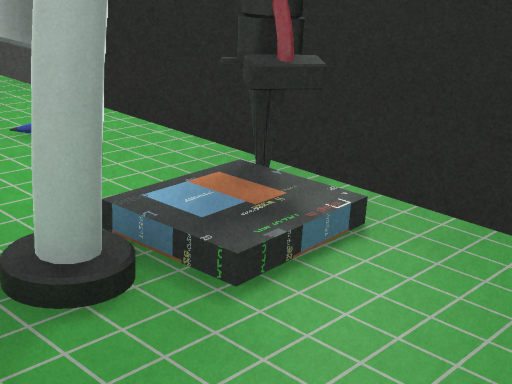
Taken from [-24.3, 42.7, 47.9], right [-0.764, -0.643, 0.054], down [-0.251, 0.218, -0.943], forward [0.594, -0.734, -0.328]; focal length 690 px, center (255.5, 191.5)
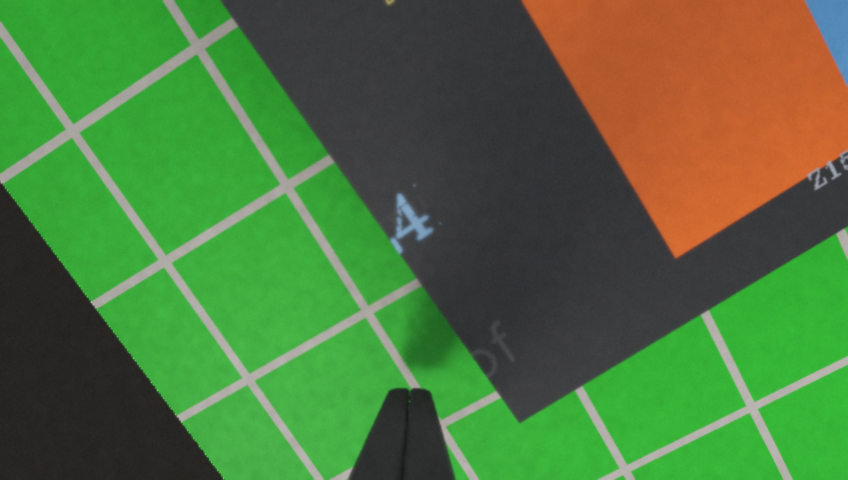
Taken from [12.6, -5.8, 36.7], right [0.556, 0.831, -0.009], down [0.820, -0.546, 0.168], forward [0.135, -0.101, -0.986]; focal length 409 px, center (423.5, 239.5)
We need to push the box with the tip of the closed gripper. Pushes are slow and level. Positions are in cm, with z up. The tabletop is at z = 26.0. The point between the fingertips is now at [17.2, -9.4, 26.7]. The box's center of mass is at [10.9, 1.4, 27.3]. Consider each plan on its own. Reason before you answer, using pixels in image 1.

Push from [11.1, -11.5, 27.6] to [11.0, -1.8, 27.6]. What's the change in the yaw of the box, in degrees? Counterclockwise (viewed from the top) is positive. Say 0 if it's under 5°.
Center of mass: [238, 211]
Path: [323, 176] to [261, 198]
Looking along the push, its line passes 0.1 cm right of the center of mass.
That leaves almost no lever to turn it.
Answer: 0

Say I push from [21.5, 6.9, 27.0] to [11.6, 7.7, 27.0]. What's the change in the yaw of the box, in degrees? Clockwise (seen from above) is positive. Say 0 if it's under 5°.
Center of mass: [238, 211]
Path: [105, 196] to [177, 231]
Looking along the push, its line passes 6.3 cm right of the center of mass.
Pushing on the right turns it counterclockwise.
Answer: -26

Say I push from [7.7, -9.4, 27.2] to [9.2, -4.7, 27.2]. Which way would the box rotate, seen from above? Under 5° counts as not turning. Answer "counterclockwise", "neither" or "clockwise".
Center of mass: [238, 211]
Path: [341, 193] to [297, 201]
Looking along the push, its line passes 0.3 cm right of the center of mass.
That leaves almost no lever to turn it.
Answer: neither

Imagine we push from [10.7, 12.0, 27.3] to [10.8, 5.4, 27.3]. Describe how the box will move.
Center of mass: [238, 211]
Path: [143, 246] to [205, 223]
The line of the push goes through the center of mass.
That leaves almost no lever to turn it.
Answer: It slides along with almost no turn.
